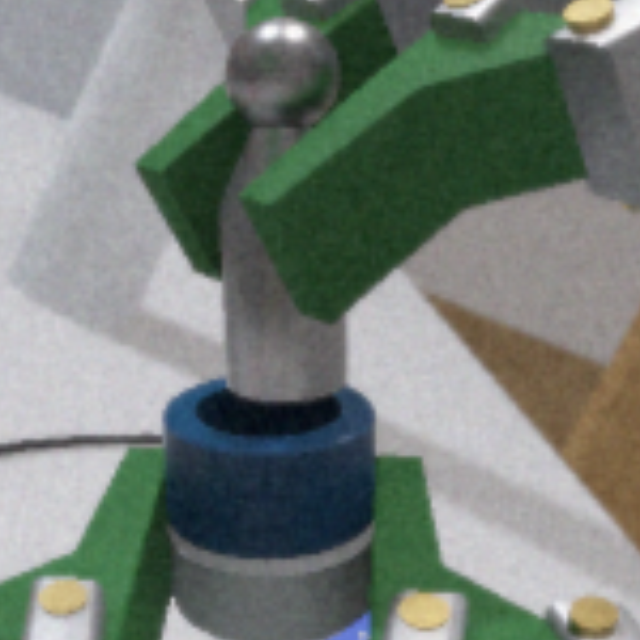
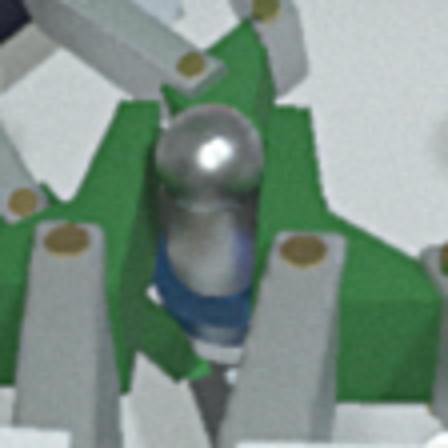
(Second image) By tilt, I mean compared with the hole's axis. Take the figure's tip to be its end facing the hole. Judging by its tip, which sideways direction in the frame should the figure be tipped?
Right

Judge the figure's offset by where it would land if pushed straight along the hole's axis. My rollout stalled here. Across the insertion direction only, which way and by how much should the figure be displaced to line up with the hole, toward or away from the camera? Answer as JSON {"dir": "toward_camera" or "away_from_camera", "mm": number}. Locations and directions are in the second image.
{"dir": "away_from_camera", "mm": 1.4}

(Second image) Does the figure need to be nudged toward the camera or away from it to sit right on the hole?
Away from it

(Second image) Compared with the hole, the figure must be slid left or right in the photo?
Right

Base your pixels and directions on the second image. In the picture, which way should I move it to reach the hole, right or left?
right

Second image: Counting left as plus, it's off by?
1.4 mm
